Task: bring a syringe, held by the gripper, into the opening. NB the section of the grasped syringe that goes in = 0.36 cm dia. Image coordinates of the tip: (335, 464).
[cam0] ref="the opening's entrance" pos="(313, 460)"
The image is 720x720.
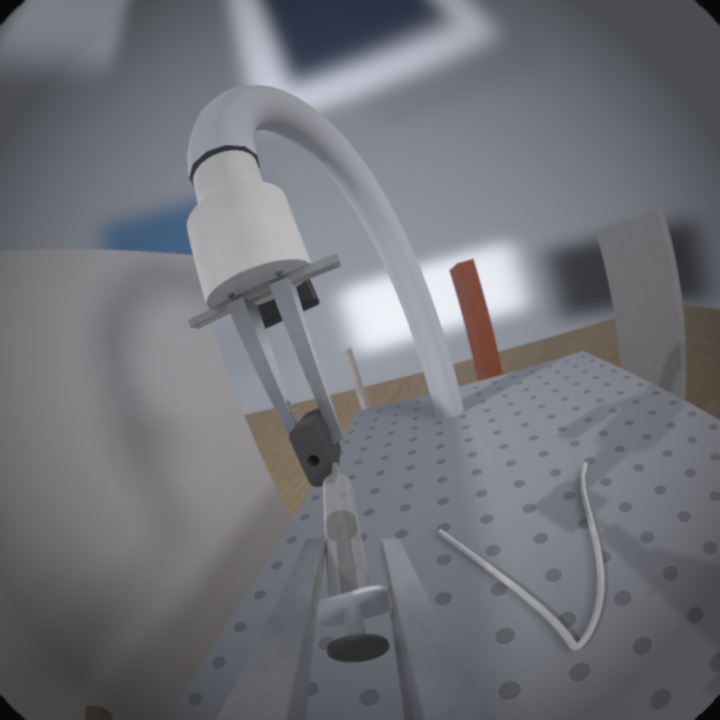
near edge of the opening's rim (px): (314, 455)
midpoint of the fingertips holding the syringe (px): (353, 543)
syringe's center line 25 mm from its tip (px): (337, 489)
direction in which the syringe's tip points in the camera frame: [-0.12, -0.17, 0.98]
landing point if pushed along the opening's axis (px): (335, 464)
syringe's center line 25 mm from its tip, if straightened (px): (332, 482)

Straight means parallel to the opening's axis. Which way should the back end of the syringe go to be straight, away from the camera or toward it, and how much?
Toward the camera, 8 degrees.

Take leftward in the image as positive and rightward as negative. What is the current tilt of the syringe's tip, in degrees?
8°

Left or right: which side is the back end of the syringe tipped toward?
Right

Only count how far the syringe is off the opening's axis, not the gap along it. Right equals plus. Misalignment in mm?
11.9 mm
